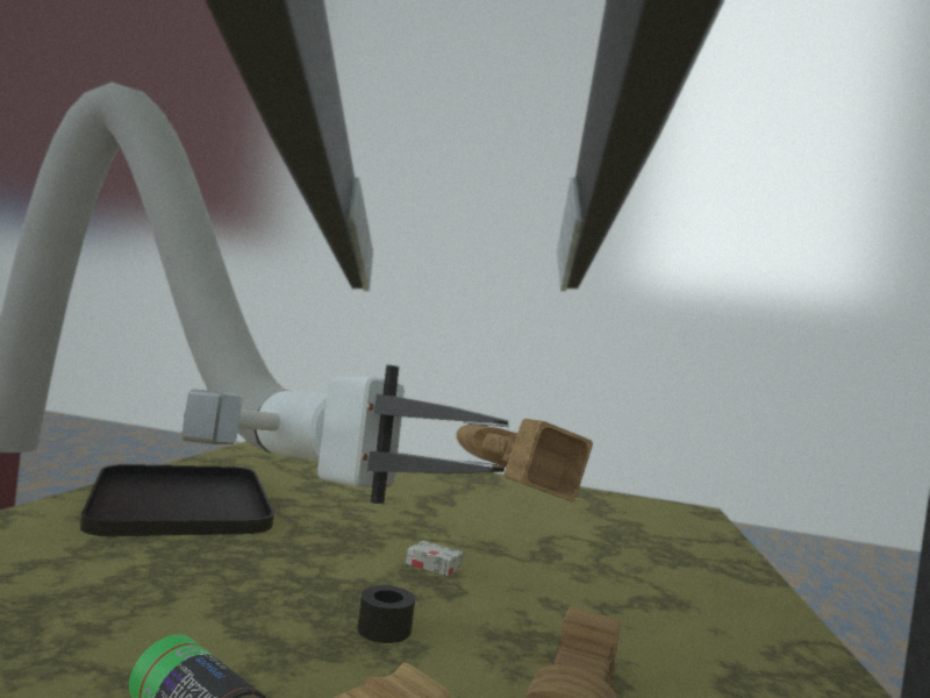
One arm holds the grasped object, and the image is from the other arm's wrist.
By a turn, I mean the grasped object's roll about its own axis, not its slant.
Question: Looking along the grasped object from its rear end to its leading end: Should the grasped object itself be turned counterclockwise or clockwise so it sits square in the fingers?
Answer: clockwise
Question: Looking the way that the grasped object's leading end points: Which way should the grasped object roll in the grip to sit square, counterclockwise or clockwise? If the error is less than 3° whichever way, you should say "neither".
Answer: clockwise
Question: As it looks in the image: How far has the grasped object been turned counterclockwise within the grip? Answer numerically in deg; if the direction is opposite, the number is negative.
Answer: -14
